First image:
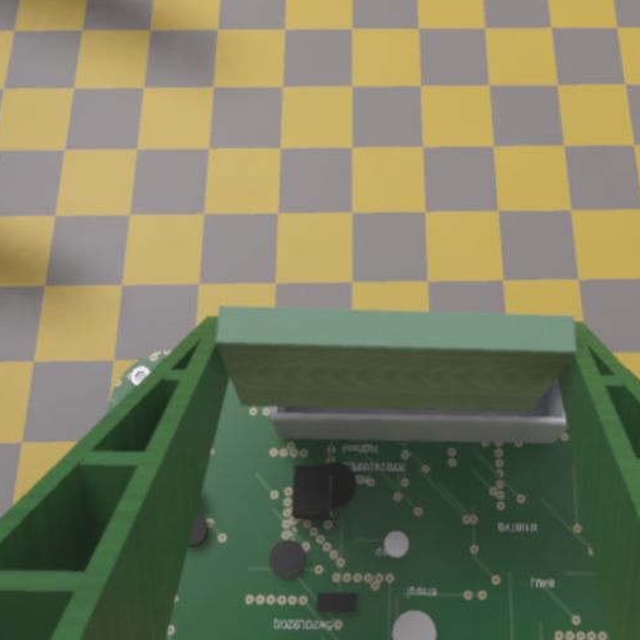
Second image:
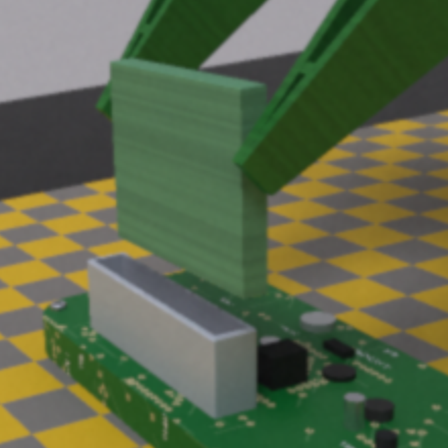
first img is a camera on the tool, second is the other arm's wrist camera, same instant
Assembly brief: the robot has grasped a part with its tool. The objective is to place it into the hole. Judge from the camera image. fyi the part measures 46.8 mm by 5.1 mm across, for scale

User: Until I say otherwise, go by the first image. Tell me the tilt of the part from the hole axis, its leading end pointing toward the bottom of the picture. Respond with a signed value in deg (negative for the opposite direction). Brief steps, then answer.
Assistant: Leading end at [386, 393]
30 mm back along its center line: [395, 343]
If it were straight, that would be at [388, 341]
The difference has a component of 2.3 px toward the bottom of the picture
At about 7.13 px/mm, that's 2.3 / 7.13 = 0.3 mm
Its tail end leans asin(0.3 / 30) = 1° that way, so its leading end points toward the top of the picture
So: -1

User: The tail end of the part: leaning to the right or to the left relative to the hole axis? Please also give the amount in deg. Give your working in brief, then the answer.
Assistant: Leading end at [386, 393]
30 mm back along its center line: [395, 343]
If it were straight, that would be at [388, 341]
The difference has a component of 6.5 px to the right
At about 7.31 px/mm, that's 6.5 / 7.31 = 0.9 mm
Its tail end leans asin(0.9 / 30) = 2° that way, so its leading end points to the left
So: 2° right

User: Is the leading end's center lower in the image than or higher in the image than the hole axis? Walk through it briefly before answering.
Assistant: Leading end at [386, 393], hole at [420, 394]
Gap along the axis ≈ 7.3 mm
Pushed straight in, it lands at [386, 403]
Its miss has a component of 9.5 px toward the bottom of the picture
Scale that way ≈ 5.86 px/mm
Offset = 9.5 / 5.86 = 1.6 mm
So: lower
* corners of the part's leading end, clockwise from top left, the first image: [244, 374], [527, 381], [529, 412], [241, 405]
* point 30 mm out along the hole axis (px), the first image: [429, 345]
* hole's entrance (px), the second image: [164, 290]
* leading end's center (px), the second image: [186, 263]
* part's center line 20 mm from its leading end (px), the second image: [183, 162]
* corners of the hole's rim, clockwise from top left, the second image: [93, 260], [122, 253], [248, 327], [215, 335]
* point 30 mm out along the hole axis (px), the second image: [159, 145]
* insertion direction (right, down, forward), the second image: [0.09, 0.94, 0.33]
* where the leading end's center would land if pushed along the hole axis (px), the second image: [186, 298]
